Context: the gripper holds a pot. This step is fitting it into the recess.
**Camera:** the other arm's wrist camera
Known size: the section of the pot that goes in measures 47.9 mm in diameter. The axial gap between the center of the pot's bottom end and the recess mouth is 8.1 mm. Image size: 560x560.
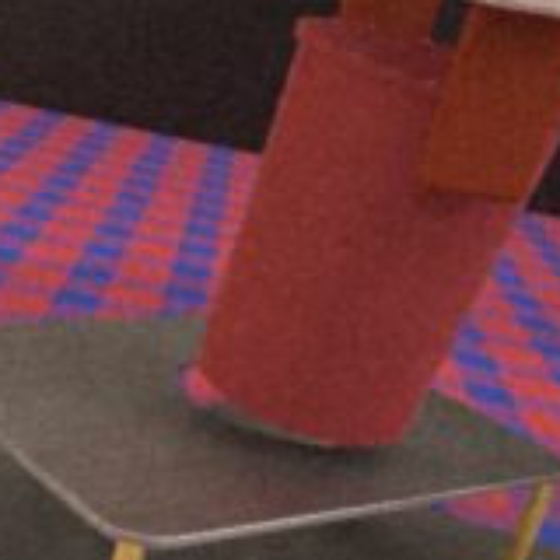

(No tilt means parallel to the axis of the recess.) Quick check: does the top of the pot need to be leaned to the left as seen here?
Yes.
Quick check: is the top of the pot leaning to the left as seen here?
No.
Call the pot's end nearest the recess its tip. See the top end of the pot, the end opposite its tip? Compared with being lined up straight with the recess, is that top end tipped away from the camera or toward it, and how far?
Toward the camera, 3 degrees.
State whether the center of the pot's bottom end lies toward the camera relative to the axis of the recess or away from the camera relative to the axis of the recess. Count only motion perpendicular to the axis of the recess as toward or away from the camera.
toward
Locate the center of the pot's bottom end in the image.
(301, 388)
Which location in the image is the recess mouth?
(280, 398)
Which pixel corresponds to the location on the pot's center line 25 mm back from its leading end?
(345, 284)
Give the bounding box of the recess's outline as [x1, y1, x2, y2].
[175, 356, 388, 446]
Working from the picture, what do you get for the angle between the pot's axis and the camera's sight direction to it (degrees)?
68
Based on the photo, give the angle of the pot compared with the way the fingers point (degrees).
6
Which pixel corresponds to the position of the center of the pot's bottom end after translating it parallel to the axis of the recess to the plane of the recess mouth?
(291, 421)
